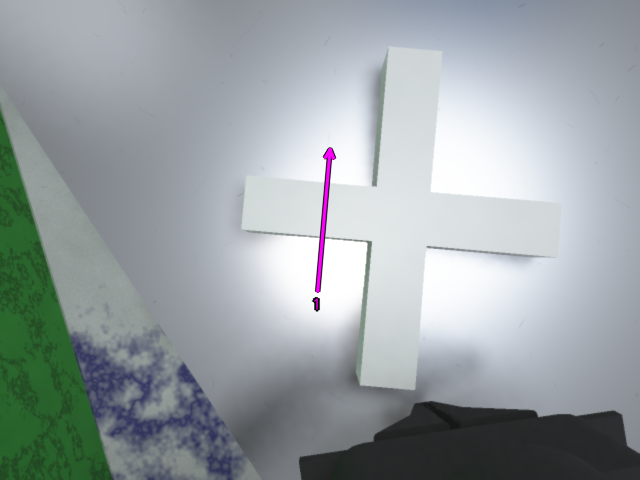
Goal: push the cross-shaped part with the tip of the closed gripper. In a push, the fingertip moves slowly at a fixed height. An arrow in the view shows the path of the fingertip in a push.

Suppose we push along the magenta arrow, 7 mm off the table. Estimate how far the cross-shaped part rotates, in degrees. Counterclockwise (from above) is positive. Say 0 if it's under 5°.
-35
